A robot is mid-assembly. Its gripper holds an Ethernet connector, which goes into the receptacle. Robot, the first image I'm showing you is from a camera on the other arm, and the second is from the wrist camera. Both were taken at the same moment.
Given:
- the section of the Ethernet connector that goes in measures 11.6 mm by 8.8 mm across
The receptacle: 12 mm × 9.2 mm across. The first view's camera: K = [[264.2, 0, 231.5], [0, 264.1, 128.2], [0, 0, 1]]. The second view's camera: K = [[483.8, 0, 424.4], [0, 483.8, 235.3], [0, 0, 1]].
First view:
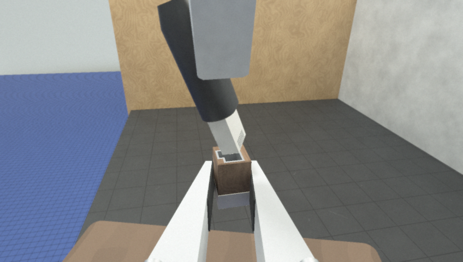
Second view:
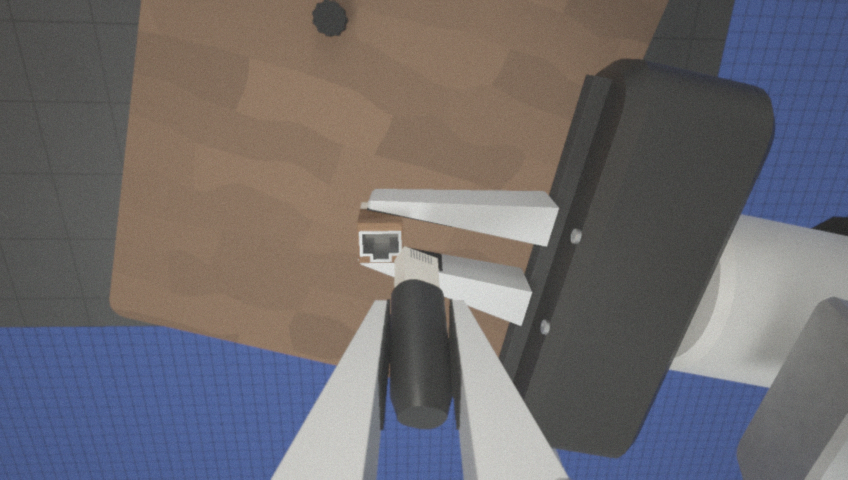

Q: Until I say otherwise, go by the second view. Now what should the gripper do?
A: Swing the Ethernet connector's rear end 20° towards the camera, pivoting on its tip. Turn it 27° counterclockwise, as seen from its rear end. Shift the Ethernet connector 11.3 mm left and 0.9 mm towards the camera. Then slide it straight in.
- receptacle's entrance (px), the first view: [231, 153]
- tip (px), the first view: [234, 144]
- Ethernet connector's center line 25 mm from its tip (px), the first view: [210, 85]
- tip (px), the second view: [415, 258]
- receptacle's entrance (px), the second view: [380, 243]
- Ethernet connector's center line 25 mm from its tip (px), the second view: [418, 322]
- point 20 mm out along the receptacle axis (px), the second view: [378, 269]
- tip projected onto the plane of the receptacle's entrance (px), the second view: [414, 246]
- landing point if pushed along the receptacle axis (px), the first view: [234, 168]
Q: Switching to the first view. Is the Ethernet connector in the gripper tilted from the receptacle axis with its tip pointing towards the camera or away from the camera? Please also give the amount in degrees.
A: 4° away
